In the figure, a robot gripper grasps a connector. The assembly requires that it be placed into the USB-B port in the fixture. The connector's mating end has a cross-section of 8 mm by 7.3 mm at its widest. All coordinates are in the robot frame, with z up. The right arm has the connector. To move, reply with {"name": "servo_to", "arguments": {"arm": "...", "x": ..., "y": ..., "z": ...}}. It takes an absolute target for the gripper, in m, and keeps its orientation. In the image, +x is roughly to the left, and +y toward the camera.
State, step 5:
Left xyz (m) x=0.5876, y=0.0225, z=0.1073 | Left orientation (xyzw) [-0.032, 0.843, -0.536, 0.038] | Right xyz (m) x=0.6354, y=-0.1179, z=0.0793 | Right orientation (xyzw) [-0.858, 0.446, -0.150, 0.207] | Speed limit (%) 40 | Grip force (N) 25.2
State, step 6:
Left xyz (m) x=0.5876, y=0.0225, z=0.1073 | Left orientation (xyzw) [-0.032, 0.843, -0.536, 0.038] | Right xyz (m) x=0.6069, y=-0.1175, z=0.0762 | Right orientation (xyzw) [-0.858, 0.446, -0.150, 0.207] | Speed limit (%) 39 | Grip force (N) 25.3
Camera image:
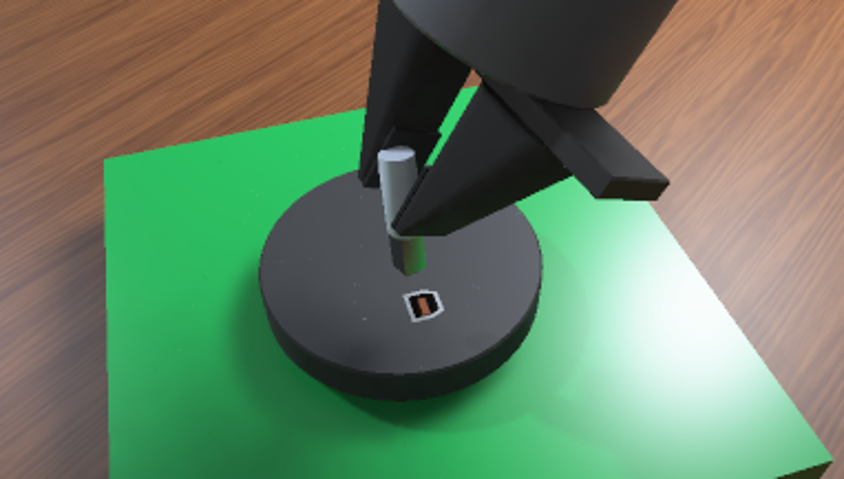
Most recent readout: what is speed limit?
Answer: 39%
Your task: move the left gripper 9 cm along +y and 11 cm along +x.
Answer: {"name": "servo_to", "arguments": {"arm": "left", "x": 0.6976, "y": 0.1125, "z": 0.1073}}
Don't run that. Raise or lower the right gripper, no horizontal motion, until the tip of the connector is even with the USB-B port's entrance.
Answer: {"name": "servo_to", "arguments": {"arm": "right", "x": 0.6069, "y": -0.1175, "z": 0.0580}}
